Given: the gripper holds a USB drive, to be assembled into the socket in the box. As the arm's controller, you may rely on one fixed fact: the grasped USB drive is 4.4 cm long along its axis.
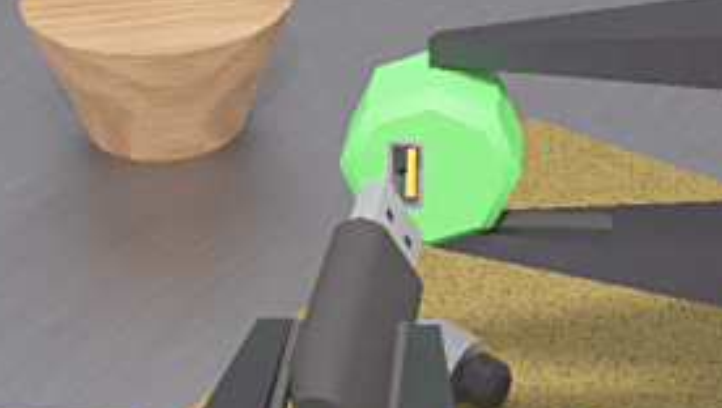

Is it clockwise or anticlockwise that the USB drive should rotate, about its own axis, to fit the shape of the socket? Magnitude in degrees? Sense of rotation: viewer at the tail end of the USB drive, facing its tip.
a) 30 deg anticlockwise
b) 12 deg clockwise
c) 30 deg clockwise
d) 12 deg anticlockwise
c

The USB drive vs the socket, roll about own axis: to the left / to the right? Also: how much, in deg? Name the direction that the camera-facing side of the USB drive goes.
left, 30 deg

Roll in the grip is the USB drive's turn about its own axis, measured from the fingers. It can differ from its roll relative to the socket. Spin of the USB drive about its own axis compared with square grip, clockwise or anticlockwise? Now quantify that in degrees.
anticlockwise, 31 deg

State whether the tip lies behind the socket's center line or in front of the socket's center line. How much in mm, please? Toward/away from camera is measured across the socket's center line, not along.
in front, 10 mm

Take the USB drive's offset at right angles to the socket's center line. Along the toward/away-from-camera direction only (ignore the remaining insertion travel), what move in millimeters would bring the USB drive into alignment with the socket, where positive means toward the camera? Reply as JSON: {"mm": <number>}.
{"mm": -10}

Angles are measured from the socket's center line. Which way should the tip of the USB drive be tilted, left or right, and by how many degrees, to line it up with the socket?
Left, 3 degrees

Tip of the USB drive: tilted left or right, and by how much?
Right by 3°

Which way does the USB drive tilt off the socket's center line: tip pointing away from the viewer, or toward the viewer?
toward

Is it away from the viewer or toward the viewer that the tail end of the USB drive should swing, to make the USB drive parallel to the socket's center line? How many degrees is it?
toward, 6 deg
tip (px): [392, 209]
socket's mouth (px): [405, 175]
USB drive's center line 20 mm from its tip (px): [367, 299]
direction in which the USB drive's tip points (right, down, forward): [0.13, -0.45, 0.88]
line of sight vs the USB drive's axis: 40 deg
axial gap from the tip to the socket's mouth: 26 mm
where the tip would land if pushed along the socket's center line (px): [408, 125]
